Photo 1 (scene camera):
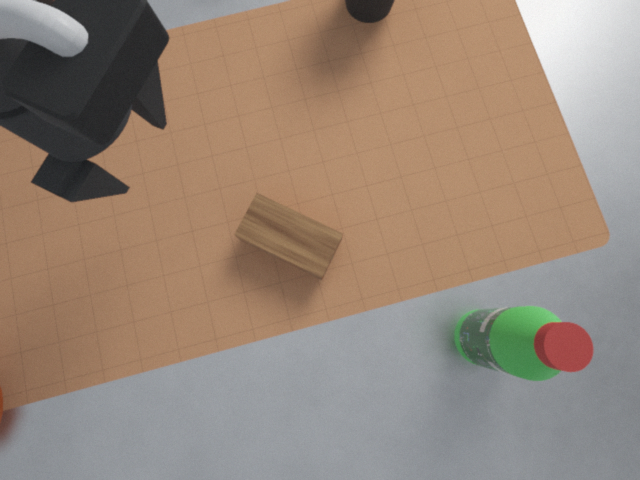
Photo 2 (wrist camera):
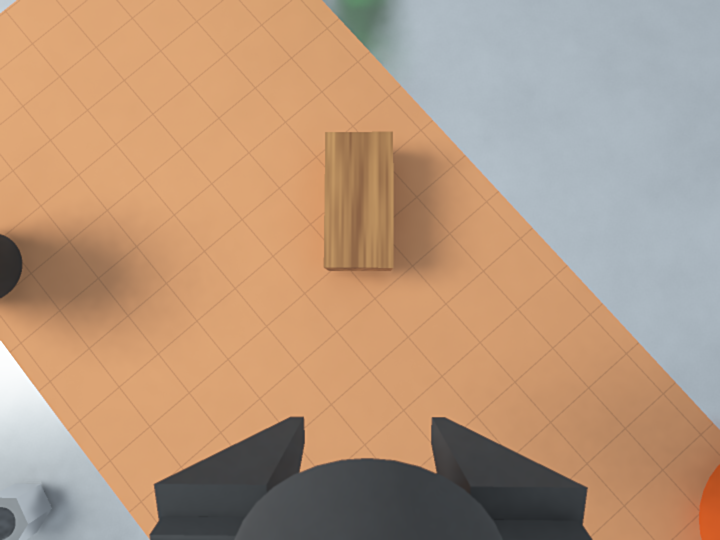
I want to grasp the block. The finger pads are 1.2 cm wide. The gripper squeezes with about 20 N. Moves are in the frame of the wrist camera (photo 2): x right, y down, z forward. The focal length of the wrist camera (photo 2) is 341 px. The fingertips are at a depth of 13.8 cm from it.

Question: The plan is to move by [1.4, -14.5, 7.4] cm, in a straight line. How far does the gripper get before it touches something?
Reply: All the way

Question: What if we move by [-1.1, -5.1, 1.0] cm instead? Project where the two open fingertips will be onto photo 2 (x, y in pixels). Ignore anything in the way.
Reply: [282, 299] and [400, 299]

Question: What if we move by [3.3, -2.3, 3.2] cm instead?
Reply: [381, 353] and [484, 353]

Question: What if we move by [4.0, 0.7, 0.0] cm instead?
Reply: [403, 444] and [530, 445]

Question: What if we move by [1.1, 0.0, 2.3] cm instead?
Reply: [335, 406] and [443, 406]

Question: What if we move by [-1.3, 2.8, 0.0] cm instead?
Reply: [271, 497] and [398, 498]

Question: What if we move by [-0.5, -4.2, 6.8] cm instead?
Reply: [315, 306] and [399, 306]

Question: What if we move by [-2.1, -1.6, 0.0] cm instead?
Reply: [252, 388] and [378, 388]

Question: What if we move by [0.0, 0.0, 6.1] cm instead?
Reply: [321, 379] and [409, 380]
